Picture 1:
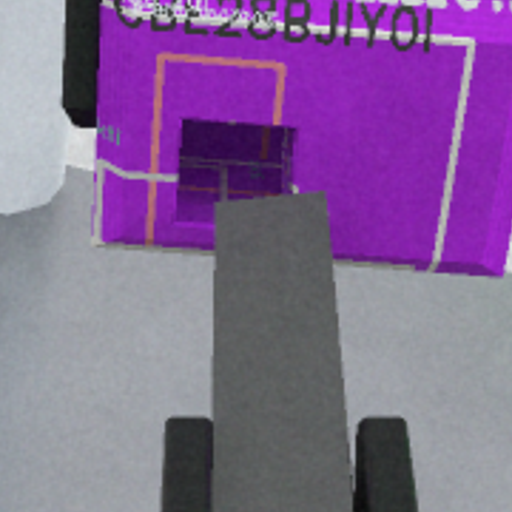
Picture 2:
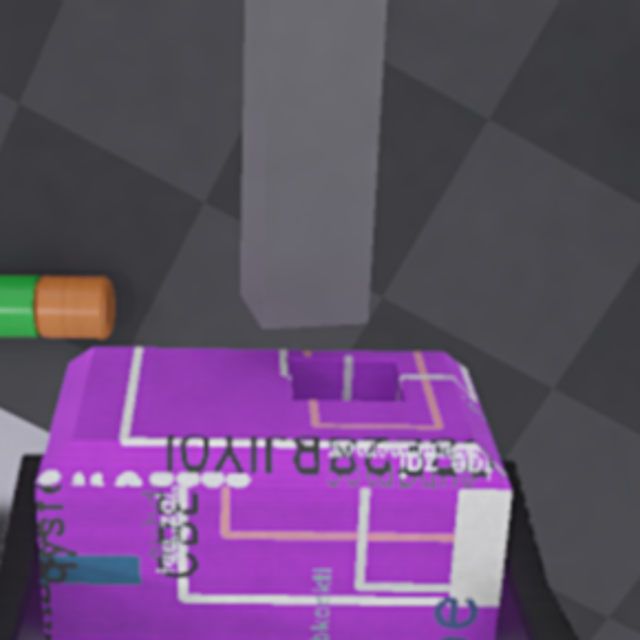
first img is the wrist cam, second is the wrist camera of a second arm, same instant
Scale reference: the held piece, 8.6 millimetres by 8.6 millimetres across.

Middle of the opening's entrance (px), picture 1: (234, 177)
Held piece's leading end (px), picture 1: (276, 245)
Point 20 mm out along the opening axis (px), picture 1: (234, 304)
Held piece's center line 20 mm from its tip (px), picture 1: (281, 382)
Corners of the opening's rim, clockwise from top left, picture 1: (181, 121), (295, 130), (284, 231), (174, 223)
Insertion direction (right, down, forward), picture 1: [-0.01, -0.59, 0.81]
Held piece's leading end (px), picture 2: (302, 308)
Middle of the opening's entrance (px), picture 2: (346, 378)
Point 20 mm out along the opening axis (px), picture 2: (359, 127)
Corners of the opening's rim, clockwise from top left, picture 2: (289, 357), (395, 358), (406, 400), (293, 398)
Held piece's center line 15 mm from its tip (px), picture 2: (309, 121)
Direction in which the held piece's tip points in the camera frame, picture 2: [-0.02, 0.88, 0.47]
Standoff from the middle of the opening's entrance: 5 mm
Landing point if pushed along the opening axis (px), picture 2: (300, 362)
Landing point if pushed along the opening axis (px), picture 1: (275, 217)
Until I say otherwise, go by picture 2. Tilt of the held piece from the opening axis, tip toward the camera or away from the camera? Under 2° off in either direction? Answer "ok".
ok
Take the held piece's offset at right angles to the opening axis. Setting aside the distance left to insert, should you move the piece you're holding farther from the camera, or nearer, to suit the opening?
Nearer
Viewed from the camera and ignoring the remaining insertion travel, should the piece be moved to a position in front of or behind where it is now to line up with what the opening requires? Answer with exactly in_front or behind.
in_front
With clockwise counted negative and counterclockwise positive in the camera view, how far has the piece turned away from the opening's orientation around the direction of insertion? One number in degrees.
+12°
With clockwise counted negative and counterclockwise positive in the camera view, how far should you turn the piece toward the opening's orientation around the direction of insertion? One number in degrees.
-12°
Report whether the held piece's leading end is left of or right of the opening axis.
Left
